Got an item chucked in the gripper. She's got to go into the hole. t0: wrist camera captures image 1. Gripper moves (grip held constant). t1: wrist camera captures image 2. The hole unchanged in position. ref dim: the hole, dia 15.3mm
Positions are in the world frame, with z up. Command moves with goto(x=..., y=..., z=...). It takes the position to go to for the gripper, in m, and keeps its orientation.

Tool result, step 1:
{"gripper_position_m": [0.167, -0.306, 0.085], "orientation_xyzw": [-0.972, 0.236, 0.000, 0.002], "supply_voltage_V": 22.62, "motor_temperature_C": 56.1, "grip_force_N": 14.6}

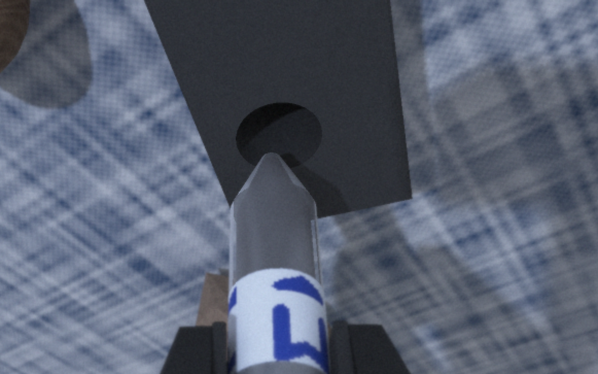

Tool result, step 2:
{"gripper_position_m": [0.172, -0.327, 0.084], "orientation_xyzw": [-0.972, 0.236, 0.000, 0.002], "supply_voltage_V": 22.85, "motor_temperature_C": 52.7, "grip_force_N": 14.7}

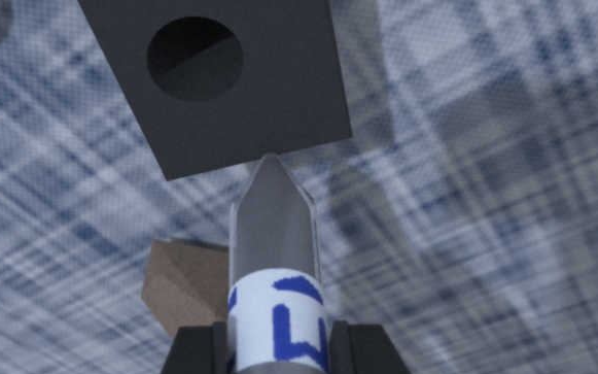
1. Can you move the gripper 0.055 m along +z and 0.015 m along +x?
goto(x=0.187, y=-0.327, z=0.139)
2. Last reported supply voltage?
22.85 V
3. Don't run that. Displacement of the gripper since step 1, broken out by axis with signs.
[0.005, -0.021, -0.001]
